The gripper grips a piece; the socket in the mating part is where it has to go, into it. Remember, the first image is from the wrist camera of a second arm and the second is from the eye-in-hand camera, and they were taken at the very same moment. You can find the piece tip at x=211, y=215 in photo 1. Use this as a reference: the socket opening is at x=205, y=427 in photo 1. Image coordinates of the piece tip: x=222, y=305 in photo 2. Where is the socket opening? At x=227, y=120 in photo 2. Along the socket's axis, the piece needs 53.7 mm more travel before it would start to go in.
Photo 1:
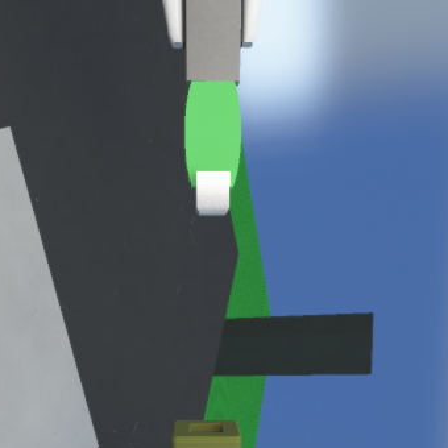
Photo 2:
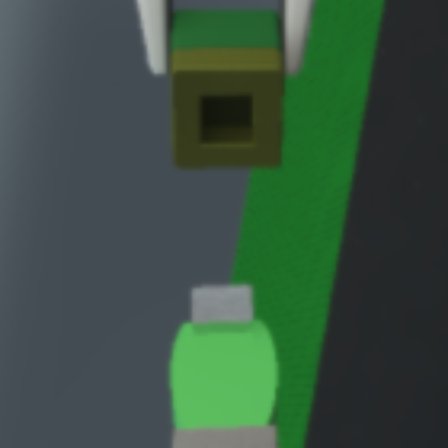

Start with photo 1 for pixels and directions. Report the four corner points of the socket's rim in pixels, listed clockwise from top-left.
x=190, y=424, x=221, y=423, x=222, y=431, x=189, y=431
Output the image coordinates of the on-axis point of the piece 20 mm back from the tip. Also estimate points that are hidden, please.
x=212, y=122
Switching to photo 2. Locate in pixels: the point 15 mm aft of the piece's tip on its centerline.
x=224, y=374
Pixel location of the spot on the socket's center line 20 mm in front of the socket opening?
x=229, y=183
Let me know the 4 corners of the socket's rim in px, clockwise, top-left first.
x=200, y=95, x=254, y=95, x=253, y=144, x=200, y=144
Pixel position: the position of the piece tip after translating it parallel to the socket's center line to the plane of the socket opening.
x=218, y=115
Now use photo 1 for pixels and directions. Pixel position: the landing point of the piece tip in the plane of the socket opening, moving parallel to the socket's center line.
x=210, y=428
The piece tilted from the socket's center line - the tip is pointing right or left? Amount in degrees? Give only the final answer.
0°
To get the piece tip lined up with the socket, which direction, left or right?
left
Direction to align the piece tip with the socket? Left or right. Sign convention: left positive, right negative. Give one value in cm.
+0.14
